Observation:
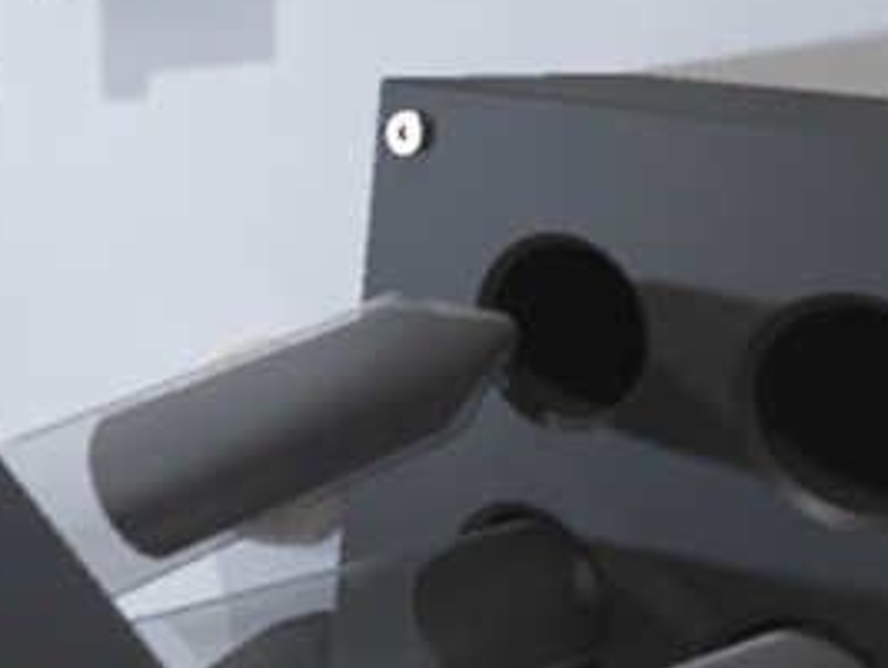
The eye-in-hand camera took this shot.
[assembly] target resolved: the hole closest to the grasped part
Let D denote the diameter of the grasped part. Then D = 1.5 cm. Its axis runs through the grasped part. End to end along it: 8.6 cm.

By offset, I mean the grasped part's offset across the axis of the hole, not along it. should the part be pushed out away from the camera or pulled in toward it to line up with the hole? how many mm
pulled in toward the camera, 5.0 mm
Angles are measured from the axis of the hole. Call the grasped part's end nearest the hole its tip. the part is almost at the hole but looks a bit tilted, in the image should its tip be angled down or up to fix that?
its tip should be angled down.
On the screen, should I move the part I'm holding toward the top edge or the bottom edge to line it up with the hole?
bottom
